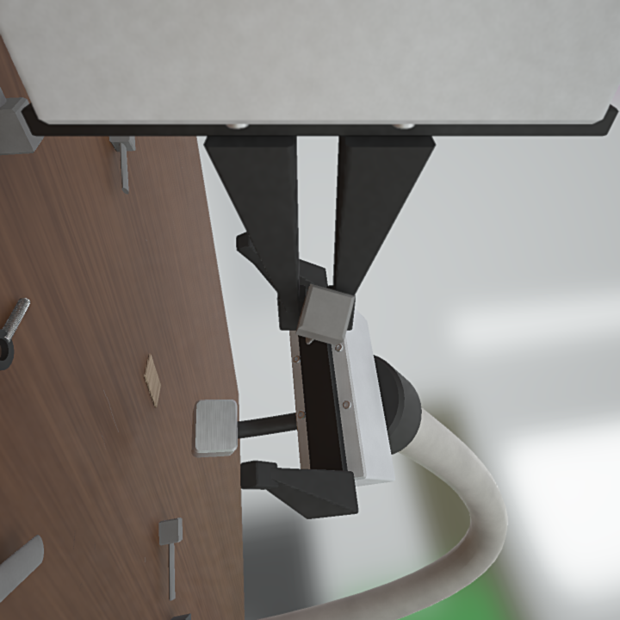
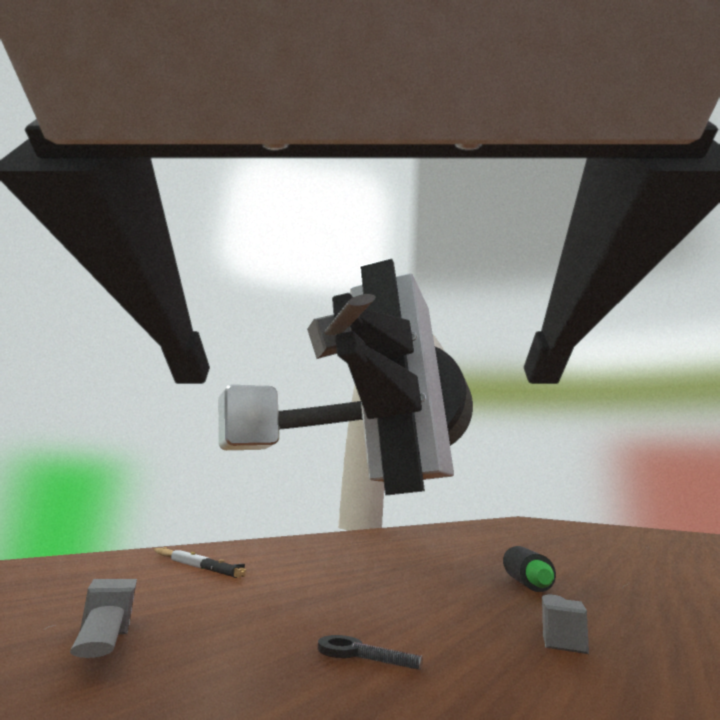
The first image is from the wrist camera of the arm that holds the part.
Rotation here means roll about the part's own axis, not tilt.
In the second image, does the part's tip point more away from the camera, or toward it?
toward
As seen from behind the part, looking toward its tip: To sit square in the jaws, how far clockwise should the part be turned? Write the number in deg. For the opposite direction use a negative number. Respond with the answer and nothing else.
-15
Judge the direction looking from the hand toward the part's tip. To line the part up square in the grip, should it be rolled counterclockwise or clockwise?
counterclockwise
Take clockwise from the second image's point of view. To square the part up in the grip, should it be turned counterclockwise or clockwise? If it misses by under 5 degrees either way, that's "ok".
clockwise
